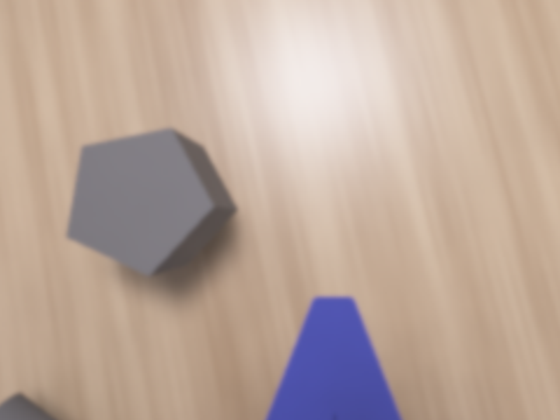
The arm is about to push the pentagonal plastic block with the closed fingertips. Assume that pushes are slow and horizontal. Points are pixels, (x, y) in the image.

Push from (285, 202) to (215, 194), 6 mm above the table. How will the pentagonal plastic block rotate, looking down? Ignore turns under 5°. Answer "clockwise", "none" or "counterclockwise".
none
